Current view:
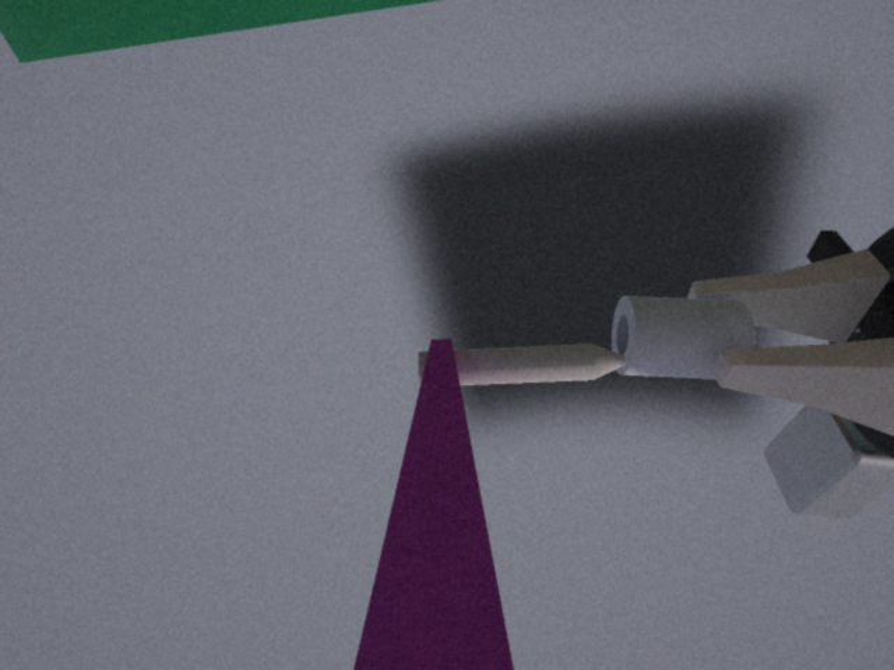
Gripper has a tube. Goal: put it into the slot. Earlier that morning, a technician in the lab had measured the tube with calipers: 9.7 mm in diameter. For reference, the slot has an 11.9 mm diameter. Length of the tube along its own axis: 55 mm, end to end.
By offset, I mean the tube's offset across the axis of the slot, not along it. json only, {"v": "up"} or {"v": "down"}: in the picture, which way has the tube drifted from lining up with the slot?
{"v": "down"}
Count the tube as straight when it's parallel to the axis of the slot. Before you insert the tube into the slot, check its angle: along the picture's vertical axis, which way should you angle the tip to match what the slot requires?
Down
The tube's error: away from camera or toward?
Toward the camera.
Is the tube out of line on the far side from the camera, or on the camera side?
On the camera side, 12 mm.
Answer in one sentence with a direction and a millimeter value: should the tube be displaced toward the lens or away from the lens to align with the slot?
It should be displaced 12 mm away from the lens.
